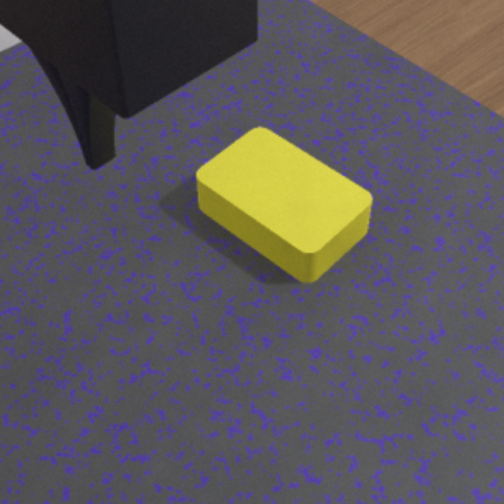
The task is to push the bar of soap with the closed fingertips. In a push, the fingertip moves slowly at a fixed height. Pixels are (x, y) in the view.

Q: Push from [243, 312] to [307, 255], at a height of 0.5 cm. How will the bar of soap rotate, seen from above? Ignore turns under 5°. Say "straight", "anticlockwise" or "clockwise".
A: anticlockwise
